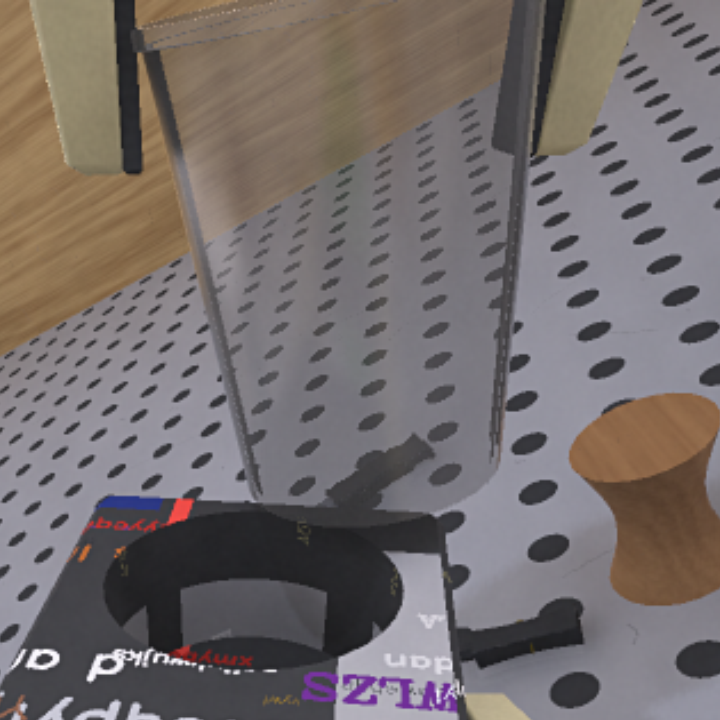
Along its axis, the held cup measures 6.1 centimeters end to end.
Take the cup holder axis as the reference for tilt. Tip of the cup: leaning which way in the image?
Right

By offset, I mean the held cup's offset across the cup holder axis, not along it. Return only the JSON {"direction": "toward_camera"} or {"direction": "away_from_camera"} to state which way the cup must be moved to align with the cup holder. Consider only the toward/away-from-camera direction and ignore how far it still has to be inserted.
{"direction": "toward_camera"}

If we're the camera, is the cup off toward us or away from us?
away from us

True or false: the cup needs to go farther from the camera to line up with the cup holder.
False

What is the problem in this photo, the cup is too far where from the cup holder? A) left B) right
B
